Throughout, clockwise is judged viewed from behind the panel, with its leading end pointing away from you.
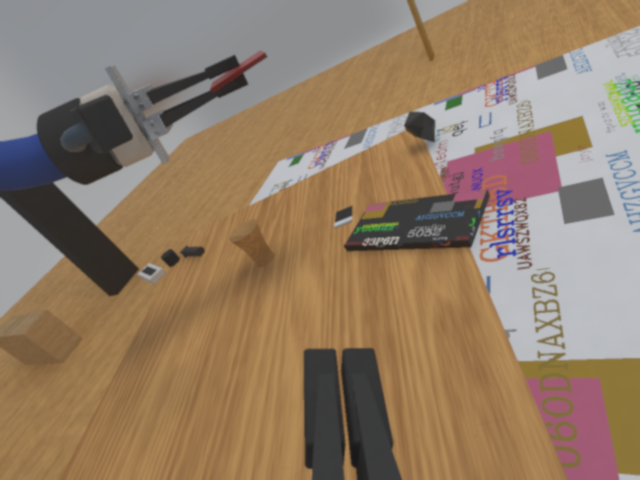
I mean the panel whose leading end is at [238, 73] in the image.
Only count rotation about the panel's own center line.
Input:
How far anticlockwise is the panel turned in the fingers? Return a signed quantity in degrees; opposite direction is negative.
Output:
-8.1
